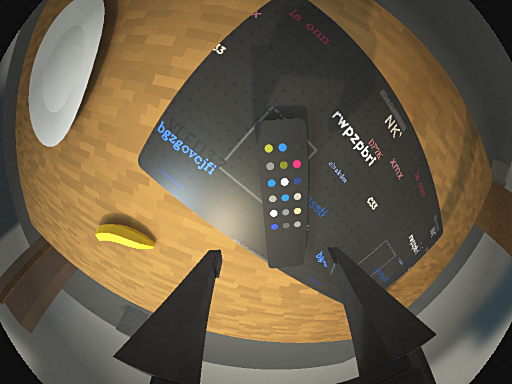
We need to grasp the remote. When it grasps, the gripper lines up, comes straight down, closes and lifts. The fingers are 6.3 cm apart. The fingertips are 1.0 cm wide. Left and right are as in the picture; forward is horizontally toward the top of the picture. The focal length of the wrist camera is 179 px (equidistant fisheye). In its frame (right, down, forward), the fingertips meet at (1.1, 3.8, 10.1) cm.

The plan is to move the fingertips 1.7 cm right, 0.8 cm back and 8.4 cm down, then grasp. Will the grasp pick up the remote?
Yes

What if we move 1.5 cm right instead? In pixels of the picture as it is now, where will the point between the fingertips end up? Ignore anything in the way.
(299, 254)

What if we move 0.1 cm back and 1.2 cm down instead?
(273, 243)
